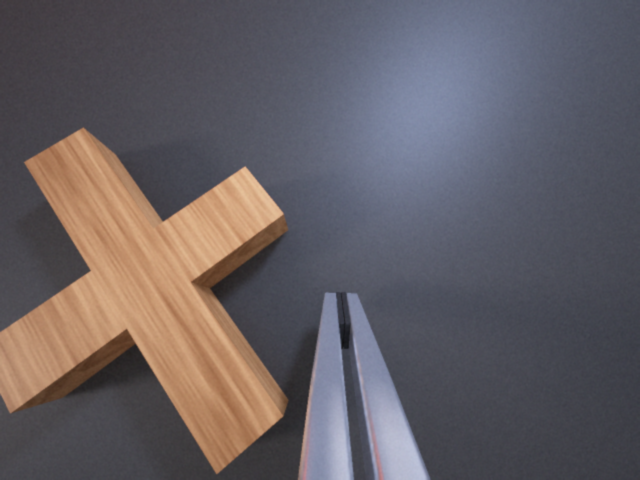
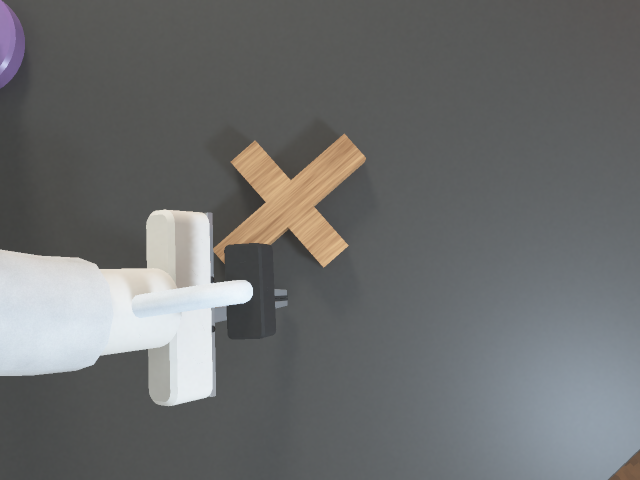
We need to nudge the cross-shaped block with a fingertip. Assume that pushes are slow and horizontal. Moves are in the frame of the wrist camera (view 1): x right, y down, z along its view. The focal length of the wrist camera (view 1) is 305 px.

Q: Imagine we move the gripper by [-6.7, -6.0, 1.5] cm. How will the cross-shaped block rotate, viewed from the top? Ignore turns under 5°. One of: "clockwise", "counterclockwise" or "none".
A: counterclockwise
